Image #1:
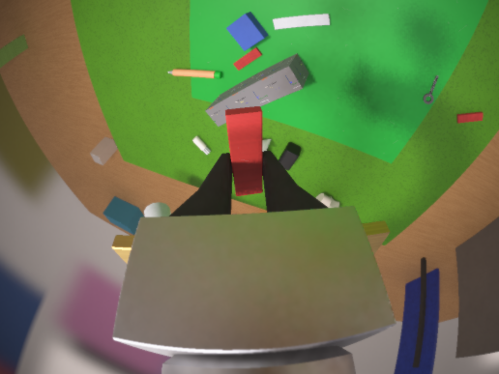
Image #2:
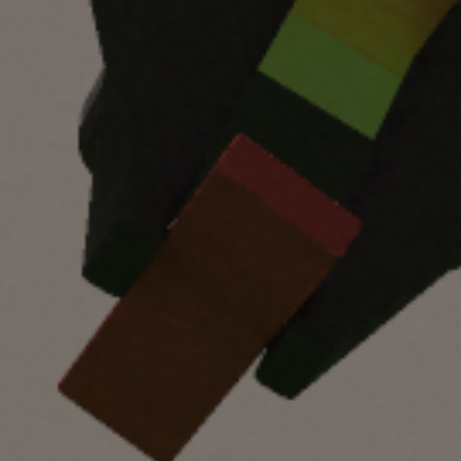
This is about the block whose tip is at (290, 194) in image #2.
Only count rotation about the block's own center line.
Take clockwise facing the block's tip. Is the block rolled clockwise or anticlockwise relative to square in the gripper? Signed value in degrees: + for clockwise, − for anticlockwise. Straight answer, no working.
6.2
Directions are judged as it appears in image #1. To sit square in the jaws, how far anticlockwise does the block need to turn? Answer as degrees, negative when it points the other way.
-6.2
